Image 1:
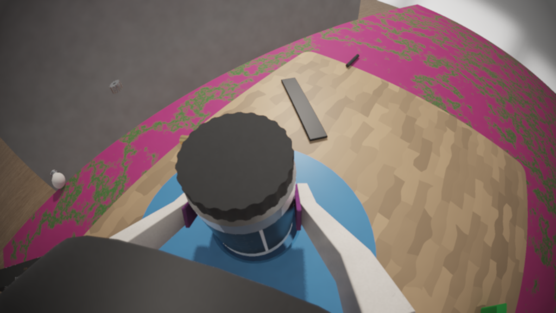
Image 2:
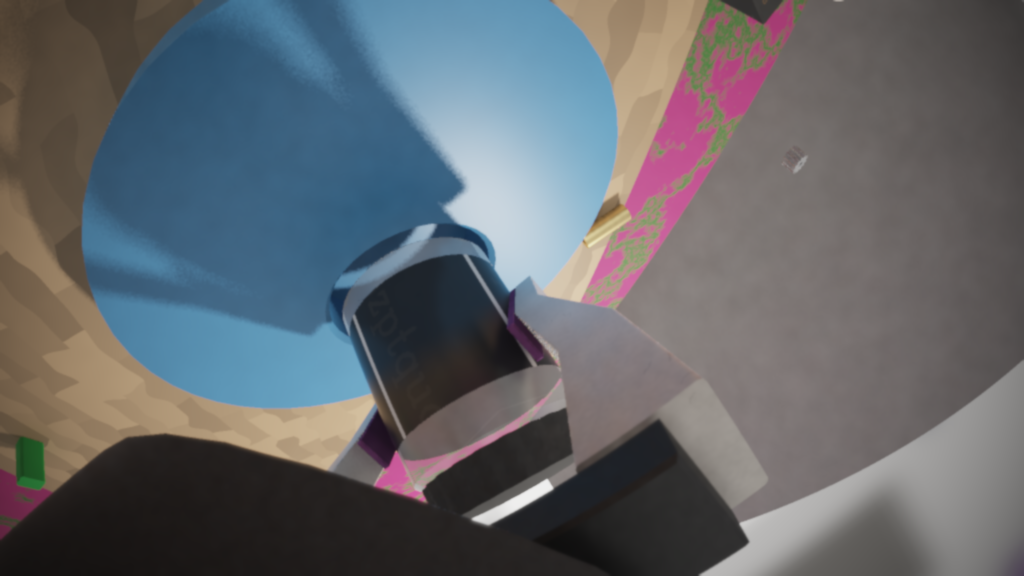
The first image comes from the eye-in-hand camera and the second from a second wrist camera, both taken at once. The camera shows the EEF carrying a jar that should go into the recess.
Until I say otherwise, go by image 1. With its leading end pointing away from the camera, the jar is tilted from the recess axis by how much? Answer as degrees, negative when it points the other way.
0
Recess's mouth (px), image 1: (255, 218)
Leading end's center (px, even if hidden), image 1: (253, 218)
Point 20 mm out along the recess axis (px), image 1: (251, 206)
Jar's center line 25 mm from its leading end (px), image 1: (248, 204)
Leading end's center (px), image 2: (416, 291)
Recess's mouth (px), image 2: (414, 293)
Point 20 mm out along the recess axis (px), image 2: (436, 337)
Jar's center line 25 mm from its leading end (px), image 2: (444, 347)
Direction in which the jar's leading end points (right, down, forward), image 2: [-0.49, -0.74, 0.46]
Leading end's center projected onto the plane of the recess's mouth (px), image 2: (415, 291)
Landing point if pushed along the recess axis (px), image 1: (253, 218)

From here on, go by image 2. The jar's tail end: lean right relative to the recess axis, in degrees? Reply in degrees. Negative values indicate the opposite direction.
0

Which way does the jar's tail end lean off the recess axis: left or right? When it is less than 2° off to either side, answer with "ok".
ok
